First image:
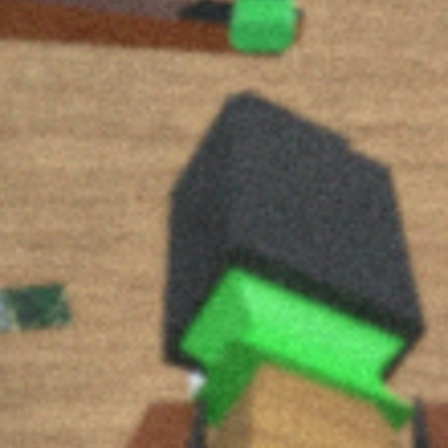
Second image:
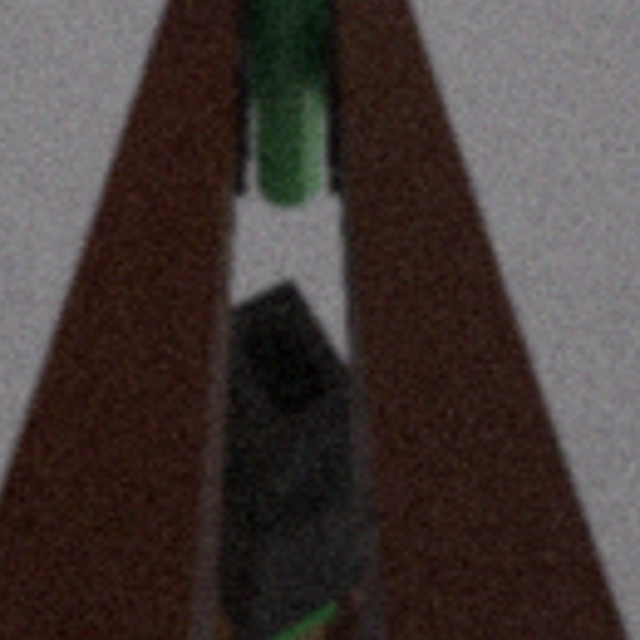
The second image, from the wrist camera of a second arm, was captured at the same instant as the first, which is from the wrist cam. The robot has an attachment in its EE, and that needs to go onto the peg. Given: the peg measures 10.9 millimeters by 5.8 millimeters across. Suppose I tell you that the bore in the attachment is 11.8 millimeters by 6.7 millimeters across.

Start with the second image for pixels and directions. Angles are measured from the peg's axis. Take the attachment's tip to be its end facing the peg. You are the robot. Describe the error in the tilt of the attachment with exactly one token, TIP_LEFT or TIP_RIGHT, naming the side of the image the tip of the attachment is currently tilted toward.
TIP_RIGHT
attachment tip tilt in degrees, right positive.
4
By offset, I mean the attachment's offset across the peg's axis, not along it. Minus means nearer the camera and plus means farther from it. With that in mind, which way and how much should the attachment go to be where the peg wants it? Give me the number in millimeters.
-4 mm
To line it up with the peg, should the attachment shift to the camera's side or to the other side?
the camera's side
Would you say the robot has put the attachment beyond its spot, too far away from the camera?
Yes
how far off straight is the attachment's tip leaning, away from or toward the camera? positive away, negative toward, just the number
-4°
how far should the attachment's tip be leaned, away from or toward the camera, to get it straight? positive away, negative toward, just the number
+4°
